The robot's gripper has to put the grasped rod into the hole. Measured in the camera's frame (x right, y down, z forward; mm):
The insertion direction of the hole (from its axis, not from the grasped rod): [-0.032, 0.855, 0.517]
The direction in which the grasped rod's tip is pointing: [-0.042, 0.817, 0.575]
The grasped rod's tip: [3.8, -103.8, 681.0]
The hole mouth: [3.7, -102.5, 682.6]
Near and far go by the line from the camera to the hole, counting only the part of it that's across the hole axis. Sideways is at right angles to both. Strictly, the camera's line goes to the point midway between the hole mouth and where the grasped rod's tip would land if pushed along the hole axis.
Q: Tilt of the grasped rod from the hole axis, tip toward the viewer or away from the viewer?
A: Away
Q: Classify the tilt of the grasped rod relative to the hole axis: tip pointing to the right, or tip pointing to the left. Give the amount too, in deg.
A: 1° left
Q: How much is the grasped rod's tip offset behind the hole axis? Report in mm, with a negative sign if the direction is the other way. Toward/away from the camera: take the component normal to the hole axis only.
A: -0.7
